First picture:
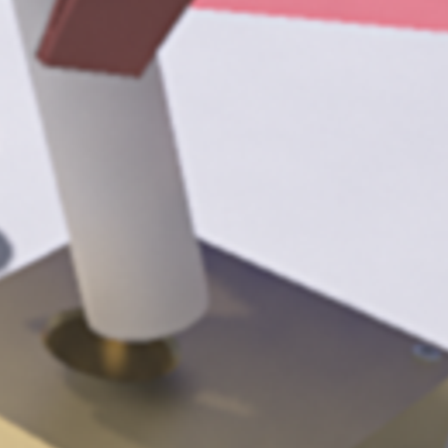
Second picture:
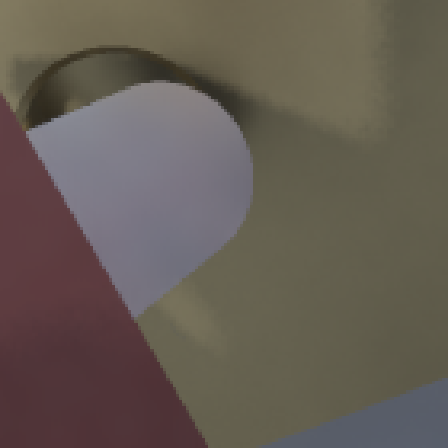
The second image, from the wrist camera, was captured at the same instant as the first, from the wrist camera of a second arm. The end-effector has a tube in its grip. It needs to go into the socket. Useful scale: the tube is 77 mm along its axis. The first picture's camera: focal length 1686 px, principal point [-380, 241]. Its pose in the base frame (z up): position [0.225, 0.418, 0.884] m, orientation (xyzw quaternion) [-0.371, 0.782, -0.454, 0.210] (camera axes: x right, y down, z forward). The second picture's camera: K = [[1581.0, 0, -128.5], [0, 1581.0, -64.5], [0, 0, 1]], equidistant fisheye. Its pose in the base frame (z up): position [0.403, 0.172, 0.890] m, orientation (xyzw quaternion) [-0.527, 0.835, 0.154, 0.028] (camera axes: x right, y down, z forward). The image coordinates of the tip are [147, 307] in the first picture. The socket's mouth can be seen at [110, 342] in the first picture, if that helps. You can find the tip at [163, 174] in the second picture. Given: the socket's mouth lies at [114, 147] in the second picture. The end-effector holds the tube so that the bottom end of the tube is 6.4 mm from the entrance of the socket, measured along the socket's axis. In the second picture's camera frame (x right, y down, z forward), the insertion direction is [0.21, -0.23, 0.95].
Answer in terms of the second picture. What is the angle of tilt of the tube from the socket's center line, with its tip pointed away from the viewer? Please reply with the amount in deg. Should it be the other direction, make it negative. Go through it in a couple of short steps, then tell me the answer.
Tip at [163, 174]
20 mm back along its center line: [92, 217]
If it were straight, that would be at [155, 255]
The difference has a component of 23.8 px toward the viewer
At about 9.95 px/mm, that's 23.8 / 9.95 = 2.4 mm
Its tail end leans asin(2.4 / 20) = 7° that way, so its tip points away from the viewer
Answer: 7
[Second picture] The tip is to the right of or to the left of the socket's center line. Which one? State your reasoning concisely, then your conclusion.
Tip at [163, 174], socket at [114, 147]
Gap along the axis ≈ 6.4 mm
Pushed straight in, it lands at [165, 152]
Its miss has a component of 50.9 px to the right
Scale that way ≈ 9.31 px/mm
Offset = 50.9 / 9.31 = 5.5 mm
Answer: Right
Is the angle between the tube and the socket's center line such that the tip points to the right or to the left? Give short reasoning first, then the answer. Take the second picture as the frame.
Tip at [163, 174]
20 mm back along its center line: [92, 217]
If it were straight, that would be at [155, 255]
The difference has a component of 67.5 px to the left
At about 10.9 px/mm, that's 67.5 / 10.9 = 6.2 mm
Its tail end leans asin(6.2 / 20) = 18° that way, so its tip points to the right
Answer: Right
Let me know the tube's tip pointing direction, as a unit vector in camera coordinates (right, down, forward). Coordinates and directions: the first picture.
[0.32, 0.86, 0.41]
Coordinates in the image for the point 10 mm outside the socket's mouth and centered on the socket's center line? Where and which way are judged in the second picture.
[108, 182]
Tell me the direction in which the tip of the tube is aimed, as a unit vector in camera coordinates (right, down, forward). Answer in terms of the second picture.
[0.49, -0.06, 0.87]
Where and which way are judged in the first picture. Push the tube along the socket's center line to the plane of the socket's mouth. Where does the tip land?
[141, 339]
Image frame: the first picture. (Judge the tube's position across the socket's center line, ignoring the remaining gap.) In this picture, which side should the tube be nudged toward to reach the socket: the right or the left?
It should be nudged toward the left.
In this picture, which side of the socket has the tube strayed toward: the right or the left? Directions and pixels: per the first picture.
It has strayed toward the right.
